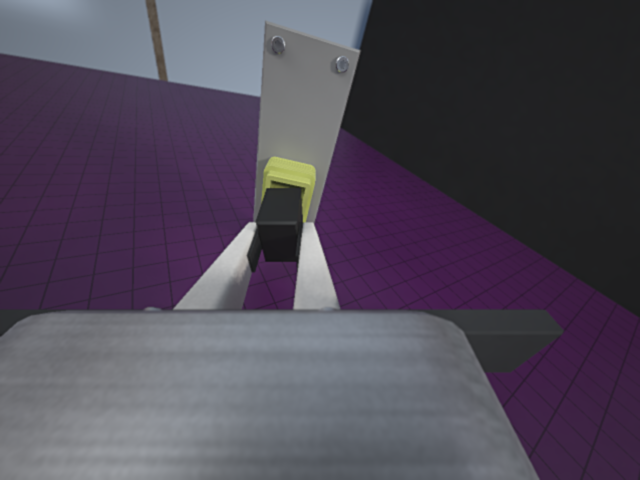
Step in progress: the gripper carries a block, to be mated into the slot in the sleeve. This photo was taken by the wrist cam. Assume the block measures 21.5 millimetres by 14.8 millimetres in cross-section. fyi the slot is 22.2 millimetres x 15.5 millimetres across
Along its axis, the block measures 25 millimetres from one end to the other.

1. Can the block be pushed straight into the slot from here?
Not yet. Tilt the block's back end 3° nearer to the camera, pivoting on its leading end. Turn it 13° clockwise, as seen from its back end. Shift the block 0.9 mm to the left. Then slide it straight in.

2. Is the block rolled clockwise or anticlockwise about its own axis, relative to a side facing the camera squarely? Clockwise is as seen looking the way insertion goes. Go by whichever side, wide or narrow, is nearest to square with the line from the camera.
Anticlockwise
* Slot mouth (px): (285, 205)
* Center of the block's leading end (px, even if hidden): (286, 207)
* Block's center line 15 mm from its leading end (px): (282, 228)
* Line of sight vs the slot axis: 32°
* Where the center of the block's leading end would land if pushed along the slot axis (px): (286, 205)
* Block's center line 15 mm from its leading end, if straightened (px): (282, 226)
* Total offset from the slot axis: 0.9 mm
